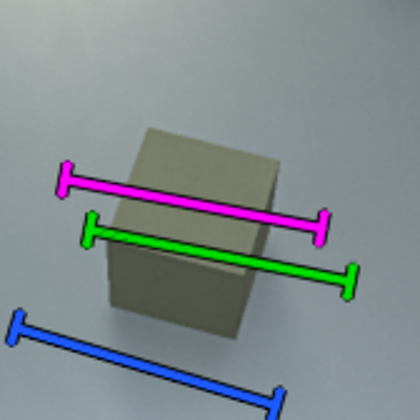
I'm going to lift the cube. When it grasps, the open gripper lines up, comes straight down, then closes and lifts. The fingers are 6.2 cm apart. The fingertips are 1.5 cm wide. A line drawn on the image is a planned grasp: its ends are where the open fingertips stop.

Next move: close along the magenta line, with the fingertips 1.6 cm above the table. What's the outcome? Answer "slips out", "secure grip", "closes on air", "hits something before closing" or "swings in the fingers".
secure grip
